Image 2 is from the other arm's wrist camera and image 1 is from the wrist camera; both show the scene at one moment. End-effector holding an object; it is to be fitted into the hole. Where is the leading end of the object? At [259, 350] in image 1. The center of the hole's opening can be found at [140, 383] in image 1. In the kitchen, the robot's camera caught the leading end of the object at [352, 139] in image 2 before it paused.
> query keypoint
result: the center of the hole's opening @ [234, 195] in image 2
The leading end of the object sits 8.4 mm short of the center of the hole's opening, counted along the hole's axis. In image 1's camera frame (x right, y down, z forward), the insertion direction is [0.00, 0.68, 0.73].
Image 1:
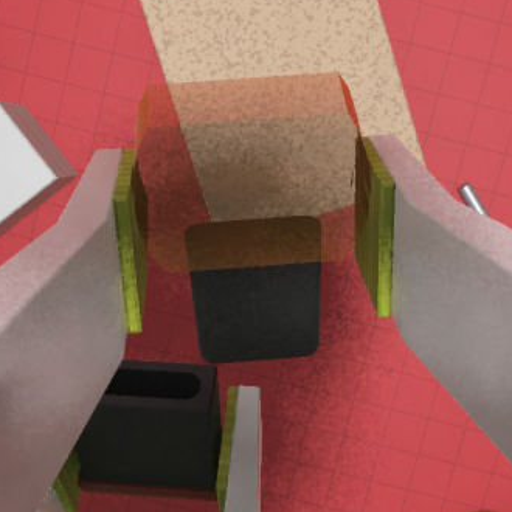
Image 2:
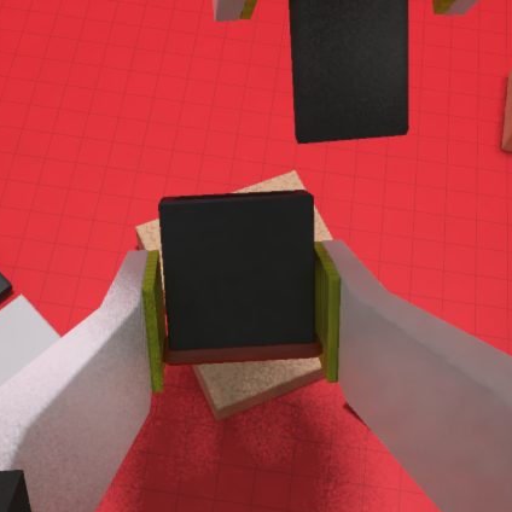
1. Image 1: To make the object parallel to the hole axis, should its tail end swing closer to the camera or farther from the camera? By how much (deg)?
1.6 deg closer
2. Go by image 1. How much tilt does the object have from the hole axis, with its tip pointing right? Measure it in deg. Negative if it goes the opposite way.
1.4
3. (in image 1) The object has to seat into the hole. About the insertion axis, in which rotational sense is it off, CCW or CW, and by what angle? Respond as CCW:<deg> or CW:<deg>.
CCW:9.3
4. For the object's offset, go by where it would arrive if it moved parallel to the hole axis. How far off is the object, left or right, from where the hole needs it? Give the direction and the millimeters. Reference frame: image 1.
21.3 mm right
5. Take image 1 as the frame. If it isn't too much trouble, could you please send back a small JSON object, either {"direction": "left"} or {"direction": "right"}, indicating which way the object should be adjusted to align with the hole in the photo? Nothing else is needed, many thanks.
{"direction": "left"}
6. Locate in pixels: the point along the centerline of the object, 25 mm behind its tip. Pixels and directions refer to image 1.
[253, 244]
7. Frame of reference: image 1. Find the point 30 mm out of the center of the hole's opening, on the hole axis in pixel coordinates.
[120, 266]
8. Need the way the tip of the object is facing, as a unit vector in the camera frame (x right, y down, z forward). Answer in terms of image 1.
[0.03, 0.70, 0.71]
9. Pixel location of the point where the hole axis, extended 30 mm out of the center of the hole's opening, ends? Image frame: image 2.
[226, 7]
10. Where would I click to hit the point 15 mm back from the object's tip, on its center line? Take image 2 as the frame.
[350, 47]
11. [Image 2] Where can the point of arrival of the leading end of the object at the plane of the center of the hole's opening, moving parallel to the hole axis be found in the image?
[352, 188]
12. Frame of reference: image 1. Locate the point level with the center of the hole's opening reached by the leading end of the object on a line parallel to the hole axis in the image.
[260, 379]
